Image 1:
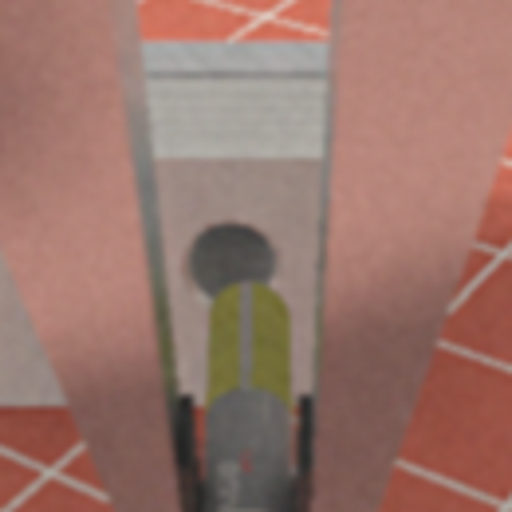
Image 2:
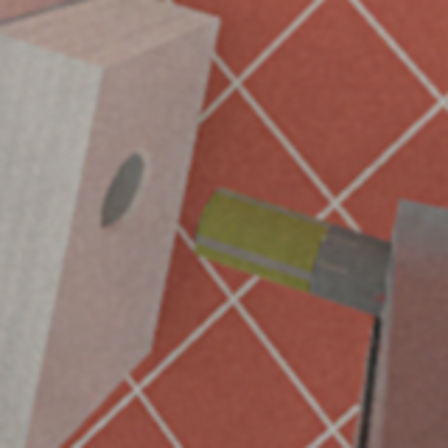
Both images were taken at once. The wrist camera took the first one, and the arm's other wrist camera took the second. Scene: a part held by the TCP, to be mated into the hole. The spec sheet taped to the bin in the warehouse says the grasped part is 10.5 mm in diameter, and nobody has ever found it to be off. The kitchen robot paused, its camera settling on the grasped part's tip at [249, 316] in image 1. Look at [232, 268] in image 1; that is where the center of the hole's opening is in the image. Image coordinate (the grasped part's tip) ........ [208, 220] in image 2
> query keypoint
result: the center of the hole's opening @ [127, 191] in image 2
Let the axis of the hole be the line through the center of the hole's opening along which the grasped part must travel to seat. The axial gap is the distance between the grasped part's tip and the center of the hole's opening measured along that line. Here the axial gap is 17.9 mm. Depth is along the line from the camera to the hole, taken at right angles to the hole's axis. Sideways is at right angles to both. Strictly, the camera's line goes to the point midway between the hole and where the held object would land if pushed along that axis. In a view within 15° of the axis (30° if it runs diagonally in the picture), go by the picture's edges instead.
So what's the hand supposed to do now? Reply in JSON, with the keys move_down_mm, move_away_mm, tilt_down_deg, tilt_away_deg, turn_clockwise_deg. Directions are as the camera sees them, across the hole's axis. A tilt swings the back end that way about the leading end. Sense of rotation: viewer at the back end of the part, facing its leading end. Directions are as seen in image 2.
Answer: {"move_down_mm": 0.2, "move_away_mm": 4.9, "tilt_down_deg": 2, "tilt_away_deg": -3, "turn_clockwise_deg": 0}
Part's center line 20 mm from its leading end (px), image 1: [248, 423]
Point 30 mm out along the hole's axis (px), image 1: [227, 402]
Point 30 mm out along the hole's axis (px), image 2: [281, 249]
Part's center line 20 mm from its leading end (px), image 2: [321, 257]
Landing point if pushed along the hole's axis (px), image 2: [116, 185]
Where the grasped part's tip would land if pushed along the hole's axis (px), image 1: [251, 240]
